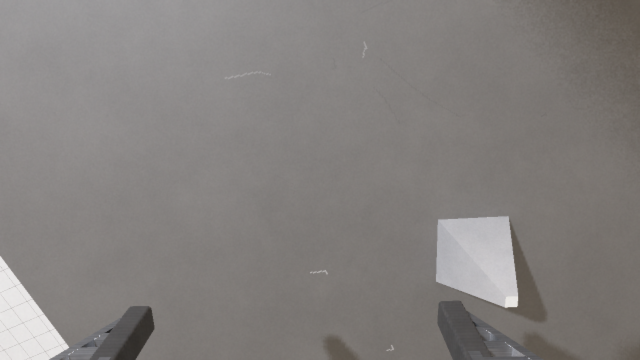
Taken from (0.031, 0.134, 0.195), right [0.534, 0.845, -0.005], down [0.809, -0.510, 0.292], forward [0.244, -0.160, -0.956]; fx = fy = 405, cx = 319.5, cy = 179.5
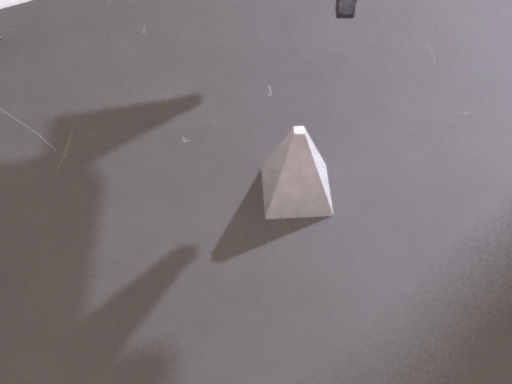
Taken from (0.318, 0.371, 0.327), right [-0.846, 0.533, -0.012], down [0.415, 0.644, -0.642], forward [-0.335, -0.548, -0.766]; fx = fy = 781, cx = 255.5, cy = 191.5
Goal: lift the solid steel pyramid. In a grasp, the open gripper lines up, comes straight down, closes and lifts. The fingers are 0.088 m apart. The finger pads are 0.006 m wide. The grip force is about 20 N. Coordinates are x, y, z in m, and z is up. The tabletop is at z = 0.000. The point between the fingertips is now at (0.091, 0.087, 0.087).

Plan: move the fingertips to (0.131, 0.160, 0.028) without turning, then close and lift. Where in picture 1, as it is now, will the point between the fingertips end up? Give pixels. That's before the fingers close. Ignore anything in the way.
(490, 222)

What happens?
The fingers miss it, and close on air.

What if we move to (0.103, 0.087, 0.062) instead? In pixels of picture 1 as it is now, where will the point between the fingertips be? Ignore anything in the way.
(316, 297)

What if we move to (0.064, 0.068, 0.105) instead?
(171, 312)

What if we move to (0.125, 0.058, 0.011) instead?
(295, 298)
